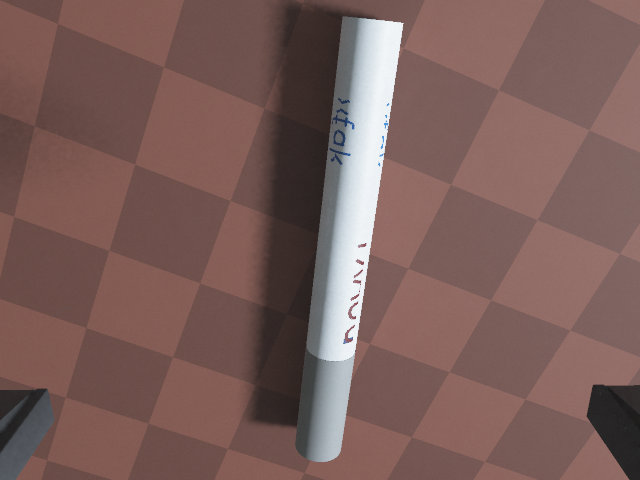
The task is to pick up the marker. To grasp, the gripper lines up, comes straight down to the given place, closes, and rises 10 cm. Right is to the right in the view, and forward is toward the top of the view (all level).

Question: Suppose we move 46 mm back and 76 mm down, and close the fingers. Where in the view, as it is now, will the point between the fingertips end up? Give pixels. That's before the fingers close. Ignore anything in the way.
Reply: (319, 372)

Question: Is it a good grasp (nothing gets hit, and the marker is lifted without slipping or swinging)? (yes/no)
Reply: no

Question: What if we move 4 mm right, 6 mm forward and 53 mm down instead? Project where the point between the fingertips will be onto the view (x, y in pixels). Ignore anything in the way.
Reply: (334, 248)

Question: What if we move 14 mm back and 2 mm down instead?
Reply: (320, 461)
